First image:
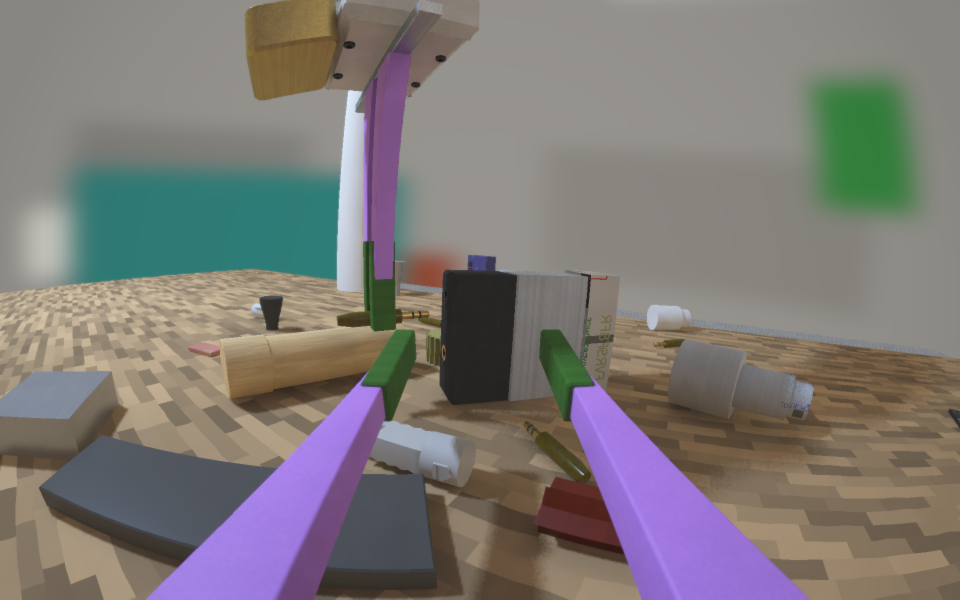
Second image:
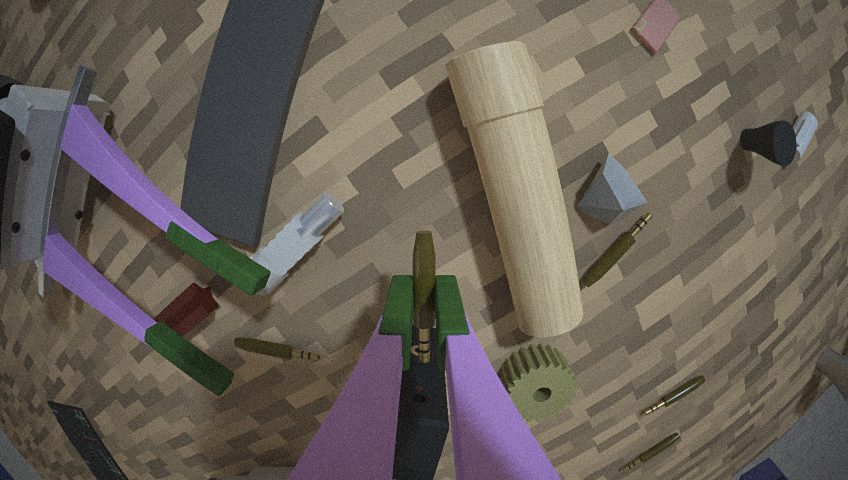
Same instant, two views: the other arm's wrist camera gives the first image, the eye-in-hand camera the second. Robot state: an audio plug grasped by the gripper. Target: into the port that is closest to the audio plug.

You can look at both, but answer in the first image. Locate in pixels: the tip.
(428, 313)

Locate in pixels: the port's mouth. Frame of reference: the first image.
(445, 294)

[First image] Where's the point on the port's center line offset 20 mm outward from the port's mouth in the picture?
(404, 293)

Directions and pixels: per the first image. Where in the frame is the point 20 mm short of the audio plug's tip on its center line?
(388, 317)

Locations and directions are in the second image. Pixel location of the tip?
(423, 361)

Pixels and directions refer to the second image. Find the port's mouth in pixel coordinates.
(419, 398)

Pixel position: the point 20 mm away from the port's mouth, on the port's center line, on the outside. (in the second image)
(430, 347)

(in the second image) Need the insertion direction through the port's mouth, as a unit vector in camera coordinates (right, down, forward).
[-0.17, 0.95, 0.26]

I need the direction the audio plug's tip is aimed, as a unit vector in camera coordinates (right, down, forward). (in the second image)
[0.00, 0.97, 0.23]

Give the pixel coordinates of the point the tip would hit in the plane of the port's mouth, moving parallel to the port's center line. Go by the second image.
(419, 380)

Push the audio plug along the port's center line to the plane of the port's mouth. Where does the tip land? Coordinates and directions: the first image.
(445, 313)

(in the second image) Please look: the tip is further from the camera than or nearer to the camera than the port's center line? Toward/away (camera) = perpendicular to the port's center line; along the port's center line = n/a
further

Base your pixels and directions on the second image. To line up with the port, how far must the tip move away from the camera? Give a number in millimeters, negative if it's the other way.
-10

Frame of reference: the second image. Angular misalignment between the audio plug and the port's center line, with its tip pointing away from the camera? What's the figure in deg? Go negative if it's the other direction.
-1

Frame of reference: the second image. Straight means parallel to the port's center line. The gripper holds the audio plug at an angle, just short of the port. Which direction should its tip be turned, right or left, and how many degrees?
Left, 10 degrees

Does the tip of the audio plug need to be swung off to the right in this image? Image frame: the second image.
No.

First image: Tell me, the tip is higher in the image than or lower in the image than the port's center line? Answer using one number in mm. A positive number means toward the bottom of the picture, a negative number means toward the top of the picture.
9

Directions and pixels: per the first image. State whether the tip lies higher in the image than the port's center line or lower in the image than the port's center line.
lower

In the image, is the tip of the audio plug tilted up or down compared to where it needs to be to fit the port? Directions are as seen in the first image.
up

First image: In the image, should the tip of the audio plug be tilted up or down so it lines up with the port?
down
